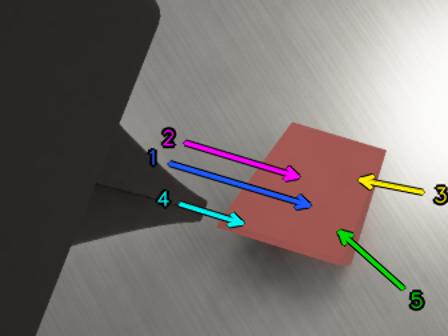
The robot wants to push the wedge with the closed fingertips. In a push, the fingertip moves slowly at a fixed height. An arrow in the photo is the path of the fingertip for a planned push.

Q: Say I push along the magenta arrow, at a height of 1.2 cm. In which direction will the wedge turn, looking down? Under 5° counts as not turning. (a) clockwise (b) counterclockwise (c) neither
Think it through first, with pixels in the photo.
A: The push goes from [185, 143] to [297, 176].
In the photo, it goes mostly right.
The center of mass is at [310, 205].
The push's line passes above the center of mass.
Pushing right, above the center of mass, turns it clockwise.
Answer: a
